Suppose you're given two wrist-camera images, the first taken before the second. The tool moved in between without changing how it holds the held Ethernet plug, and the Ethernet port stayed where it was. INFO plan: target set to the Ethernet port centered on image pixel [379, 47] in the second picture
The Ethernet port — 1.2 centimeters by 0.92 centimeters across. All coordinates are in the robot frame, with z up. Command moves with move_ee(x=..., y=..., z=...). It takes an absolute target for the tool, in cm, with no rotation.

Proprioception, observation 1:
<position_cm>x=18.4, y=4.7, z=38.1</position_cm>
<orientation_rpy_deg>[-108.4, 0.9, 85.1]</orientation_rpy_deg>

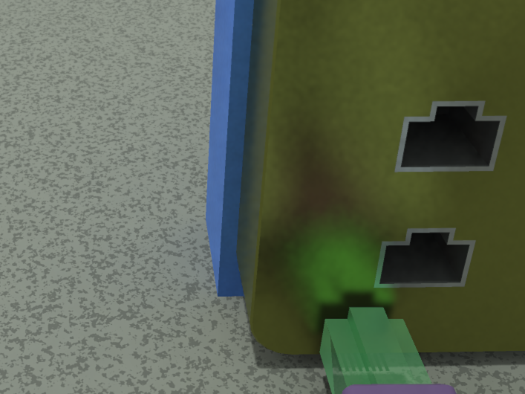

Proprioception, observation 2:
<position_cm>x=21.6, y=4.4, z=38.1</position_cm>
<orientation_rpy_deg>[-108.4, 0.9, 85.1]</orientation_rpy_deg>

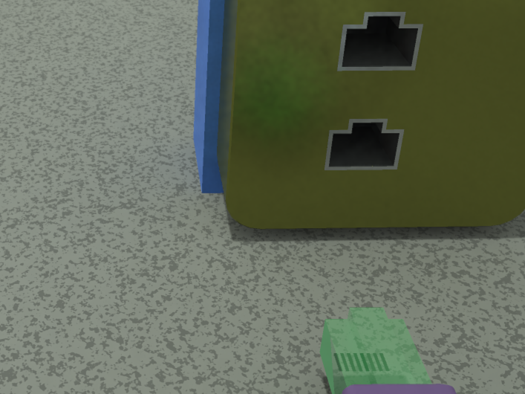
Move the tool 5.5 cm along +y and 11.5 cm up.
move_ee(x=21.6, y=9.9, z=49.6)
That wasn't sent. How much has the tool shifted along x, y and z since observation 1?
x=3.2, y=-0.3, z=0.0
